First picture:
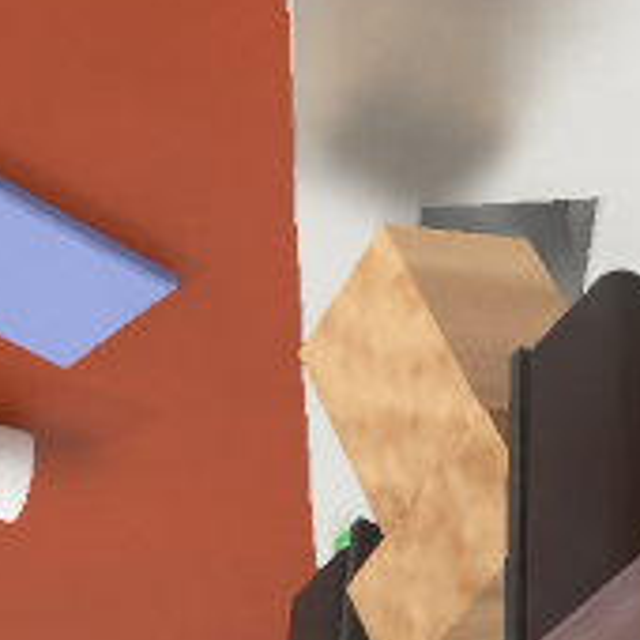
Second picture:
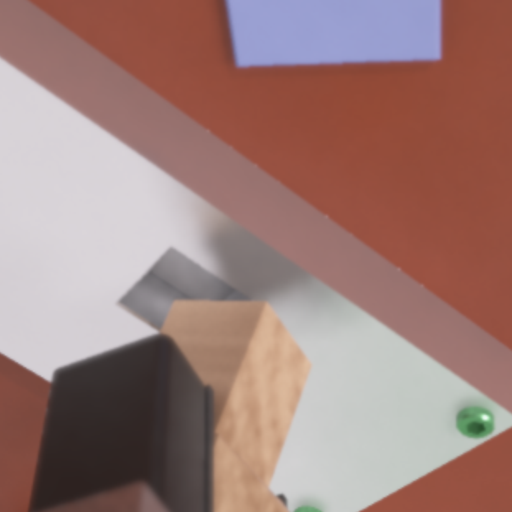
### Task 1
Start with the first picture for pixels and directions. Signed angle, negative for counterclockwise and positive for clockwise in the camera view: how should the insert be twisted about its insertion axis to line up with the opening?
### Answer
-30°
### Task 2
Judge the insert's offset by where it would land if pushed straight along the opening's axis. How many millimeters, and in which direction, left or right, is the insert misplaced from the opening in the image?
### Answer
9.3 mm, left
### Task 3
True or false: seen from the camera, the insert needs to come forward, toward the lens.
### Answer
False
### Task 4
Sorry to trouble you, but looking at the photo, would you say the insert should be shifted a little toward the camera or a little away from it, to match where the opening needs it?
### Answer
away
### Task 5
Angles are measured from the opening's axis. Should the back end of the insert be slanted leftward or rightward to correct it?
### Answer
It should be slanted leftward.
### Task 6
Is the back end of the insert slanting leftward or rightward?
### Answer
It slants rightward.
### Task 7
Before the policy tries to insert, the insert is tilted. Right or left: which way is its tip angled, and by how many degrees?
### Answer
Left, 17 degrees
